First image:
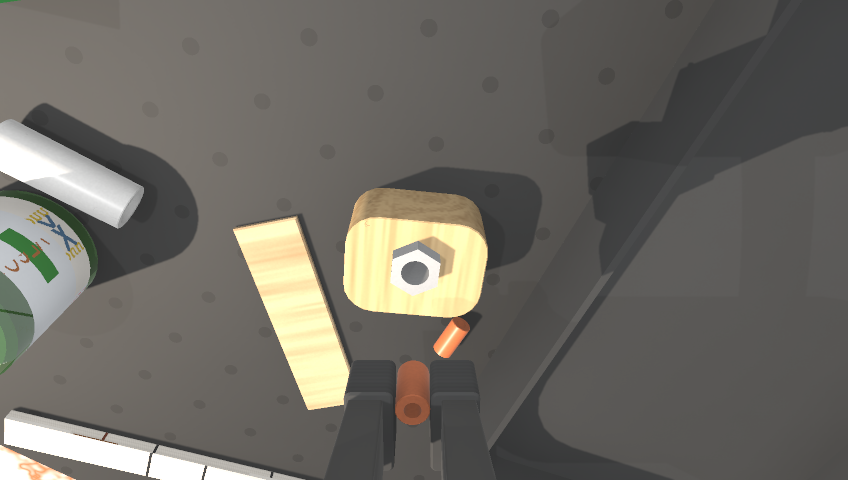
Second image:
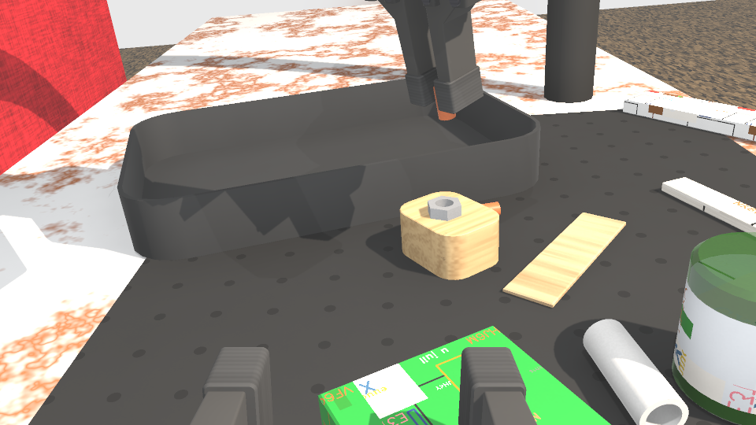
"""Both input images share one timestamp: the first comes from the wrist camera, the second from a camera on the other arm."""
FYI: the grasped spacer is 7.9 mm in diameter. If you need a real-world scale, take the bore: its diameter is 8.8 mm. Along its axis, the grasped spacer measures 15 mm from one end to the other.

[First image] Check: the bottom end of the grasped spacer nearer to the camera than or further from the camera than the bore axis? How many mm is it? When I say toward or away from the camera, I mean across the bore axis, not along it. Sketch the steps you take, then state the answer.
The first image: tip at (413, 374), bore at (415, 273)
The second image: tip at (447, 116), bore at (444, 202)
Let g be the gap along the axis, d the offset away from the first image's camera, and s the offset to the right in the first image
s ≈ 0.1 mm
In the first image it looks 25.1 mm out along the axis: 0.53 g + 0.85 d = 25.1
In the second image it looks 39.0 mm out along the axis: 0.9 g + 0.29 d + 0.31 s = 39.0
Solving: g = 42.3 mm, d = 3.2 mm
Answer: 3.2 mm further
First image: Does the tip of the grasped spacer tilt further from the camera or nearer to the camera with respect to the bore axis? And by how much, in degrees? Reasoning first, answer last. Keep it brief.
If it were straight, the grasped spacer would be seen about 42° from end-on
It's seen about 31° from end-on
Its back end leans 42 - 31 = 11° nearer to the camera, so its tip points further from the camera
Answer: 11 degrees further
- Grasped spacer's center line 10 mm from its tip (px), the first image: (412, 397)
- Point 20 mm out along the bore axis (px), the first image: (414, 311)
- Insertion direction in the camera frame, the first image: [0.00, -0.48, 0.88]
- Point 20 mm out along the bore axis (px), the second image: (443, 164)
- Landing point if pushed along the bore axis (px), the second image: (449, 200)
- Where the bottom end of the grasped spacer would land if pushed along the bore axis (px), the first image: (415, 282)
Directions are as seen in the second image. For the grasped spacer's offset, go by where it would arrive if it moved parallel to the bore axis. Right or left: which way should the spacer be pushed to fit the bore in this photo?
It should be pushed to the left.
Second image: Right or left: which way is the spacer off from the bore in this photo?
It's off to the right.
